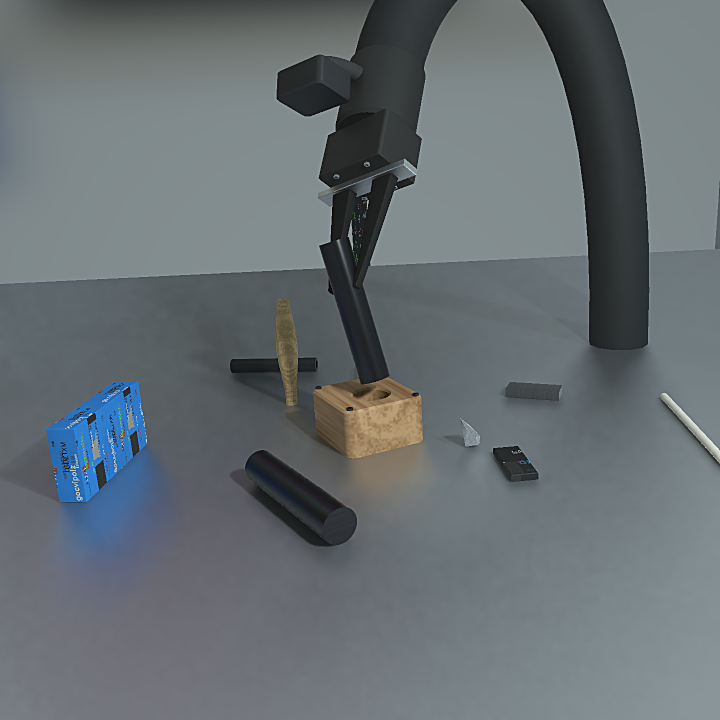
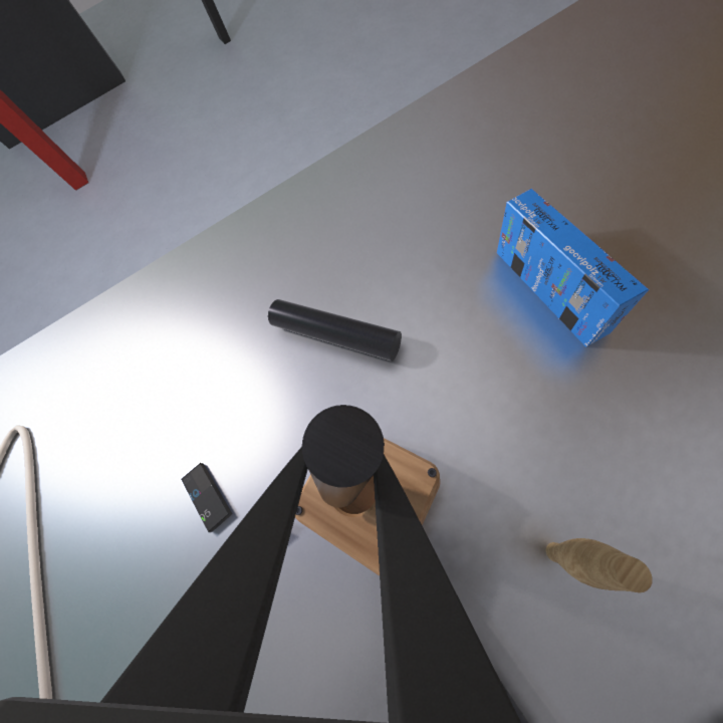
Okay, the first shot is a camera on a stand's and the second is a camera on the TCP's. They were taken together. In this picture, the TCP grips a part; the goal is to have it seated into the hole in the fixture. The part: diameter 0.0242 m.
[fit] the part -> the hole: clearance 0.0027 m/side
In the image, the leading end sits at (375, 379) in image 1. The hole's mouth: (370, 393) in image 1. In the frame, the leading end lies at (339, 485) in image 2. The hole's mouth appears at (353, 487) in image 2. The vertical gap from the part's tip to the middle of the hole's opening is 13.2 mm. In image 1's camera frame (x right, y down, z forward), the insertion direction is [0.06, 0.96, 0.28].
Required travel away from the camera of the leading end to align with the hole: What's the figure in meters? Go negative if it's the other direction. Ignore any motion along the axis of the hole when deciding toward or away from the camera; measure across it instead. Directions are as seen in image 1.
0.0036

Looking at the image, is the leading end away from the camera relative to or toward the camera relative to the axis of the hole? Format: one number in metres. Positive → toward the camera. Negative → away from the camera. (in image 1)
0.0036

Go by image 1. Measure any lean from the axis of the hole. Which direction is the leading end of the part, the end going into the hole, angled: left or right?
right

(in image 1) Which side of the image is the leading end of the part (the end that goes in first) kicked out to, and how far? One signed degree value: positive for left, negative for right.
-13°

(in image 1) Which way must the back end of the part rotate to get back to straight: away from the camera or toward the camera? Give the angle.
Toward the camera, 8°

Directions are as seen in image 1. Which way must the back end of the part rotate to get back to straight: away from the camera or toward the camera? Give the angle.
Toward the camera, 8°
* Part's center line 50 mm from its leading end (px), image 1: (357, 318)
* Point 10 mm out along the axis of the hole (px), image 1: (370, 382)
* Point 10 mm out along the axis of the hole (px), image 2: (350, 486)
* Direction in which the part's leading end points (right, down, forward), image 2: [-0.07, 0.42, 0.91]
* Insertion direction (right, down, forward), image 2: [0.20, 0.40, 0.89]
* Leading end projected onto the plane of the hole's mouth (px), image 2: (345, 487)
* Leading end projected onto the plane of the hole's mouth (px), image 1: (376, 395)
